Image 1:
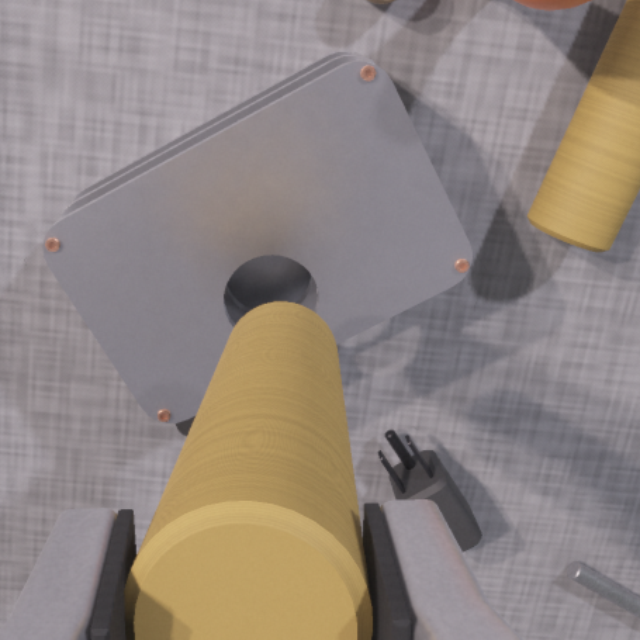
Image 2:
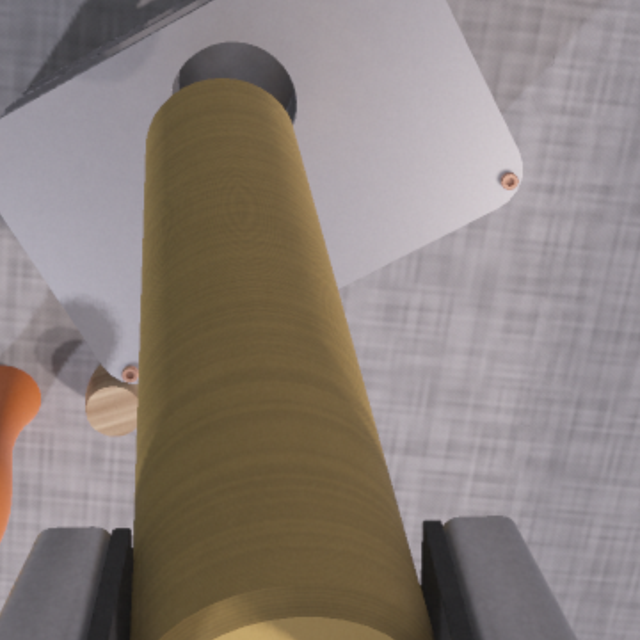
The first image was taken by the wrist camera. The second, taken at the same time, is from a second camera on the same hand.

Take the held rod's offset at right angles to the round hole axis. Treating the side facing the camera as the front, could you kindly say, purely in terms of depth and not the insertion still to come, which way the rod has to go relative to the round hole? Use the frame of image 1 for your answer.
Toward the front
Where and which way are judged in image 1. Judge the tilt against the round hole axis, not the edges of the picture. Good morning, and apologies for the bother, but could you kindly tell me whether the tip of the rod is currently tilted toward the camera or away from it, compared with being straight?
Away
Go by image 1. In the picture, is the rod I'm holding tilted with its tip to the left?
No
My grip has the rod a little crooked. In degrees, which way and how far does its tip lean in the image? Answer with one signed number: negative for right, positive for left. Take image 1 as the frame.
-4°
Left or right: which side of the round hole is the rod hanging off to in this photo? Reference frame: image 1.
right
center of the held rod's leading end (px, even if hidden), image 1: (282, 354)
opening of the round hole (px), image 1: (271, 300)
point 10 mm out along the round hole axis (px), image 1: (272, 311)
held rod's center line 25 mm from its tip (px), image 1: (278, 379)
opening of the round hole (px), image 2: (233, 105)
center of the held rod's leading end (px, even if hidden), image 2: (220, 144)
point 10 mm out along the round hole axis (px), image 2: (232, 114)
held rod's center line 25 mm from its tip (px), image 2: (227, 200)
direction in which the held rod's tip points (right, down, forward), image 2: [-0.11, -0.47, 0.87]
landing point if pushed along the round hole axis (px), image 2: (227, 102)
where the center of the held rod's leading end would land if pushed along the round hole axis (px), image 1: (275, 302)
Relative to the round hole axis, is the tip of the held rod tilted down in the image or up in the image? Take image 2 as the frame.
up
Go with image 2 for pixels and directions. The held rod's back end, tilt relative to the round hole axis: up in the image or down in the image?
down
